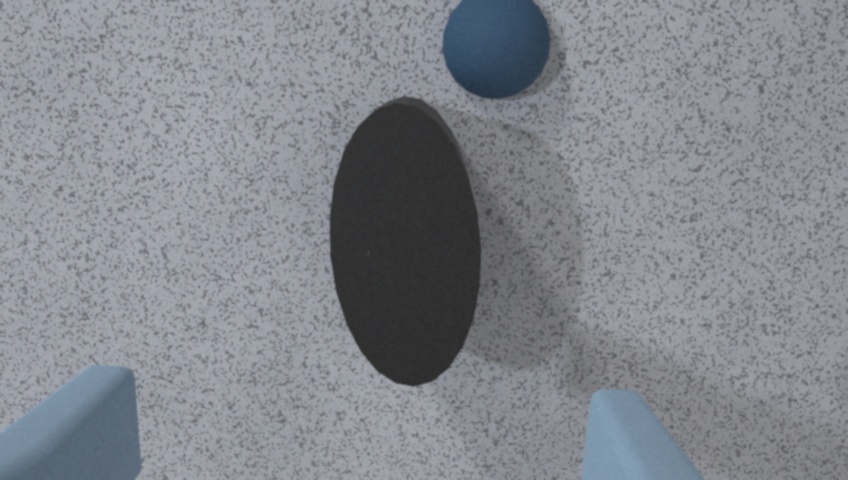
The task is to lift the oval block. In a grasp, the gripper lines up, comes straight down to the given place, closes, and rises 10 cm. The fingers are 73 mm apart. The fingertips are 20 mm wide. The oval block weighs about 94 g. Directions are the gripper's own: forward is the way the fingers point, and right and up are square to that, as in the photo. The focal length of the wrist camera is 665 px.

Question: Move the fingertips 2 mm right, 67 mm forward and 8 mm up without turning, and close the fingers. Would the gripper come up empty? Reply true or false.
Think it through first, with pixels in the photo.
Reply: Open fingertips: [255, 260] and [539, 273]
Their height above the table: 49 mm
Way in: clear.
Between the pads: nothing. They close 7 mm short of it.
Answer: true

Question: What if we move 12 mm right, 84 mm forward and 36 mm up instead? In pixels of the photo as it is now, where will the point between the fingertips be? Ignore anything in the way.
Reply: [442, 152]

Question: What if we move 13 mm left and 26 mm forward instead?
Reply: [309, 362]

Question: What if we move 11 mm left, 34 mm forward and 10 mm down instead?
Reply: [328, 391]

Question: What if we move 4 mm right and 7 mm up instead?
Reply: [387, 395]
